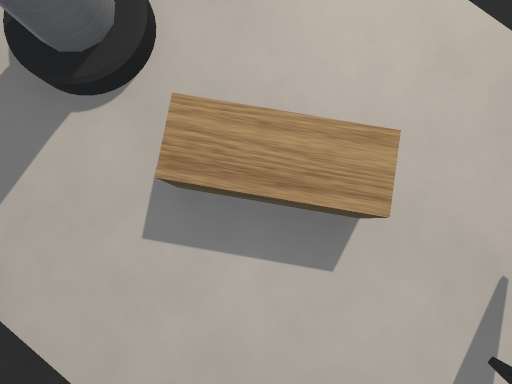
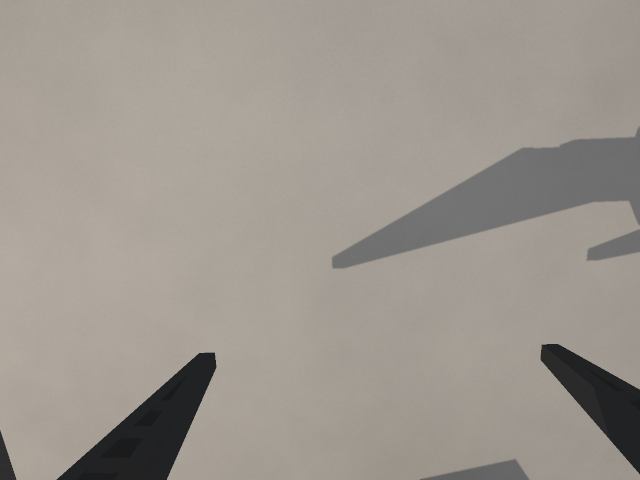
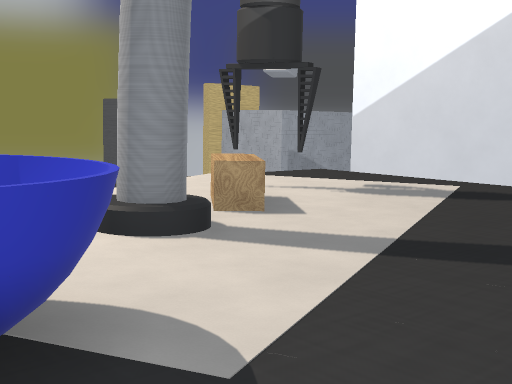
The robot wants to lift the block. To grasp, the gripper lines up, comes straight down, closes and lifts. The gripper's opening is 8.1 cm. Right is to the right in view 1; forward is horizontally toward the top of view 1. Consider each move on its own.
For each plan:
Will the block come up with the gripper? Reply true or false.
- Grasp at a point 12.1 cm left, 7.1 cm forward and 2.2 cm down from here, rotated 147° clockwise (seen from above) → true
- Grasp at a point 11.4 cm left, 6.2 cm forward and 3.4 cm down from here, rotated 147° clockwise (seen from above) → true
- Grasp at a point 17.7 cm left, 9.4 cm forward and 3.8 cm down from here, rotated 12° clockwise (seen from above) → false
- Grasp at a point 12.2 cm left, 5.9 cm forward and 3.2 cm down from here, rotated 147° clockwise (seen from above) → true
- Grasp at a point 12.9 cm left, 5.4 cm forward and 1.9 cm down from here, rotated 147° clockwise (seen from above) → true
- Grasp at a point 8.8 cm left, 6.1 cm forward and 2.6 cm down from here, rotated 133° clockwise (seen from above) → true
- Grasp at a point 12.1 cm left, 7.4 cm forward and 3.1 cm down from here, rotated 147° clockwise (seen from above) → true
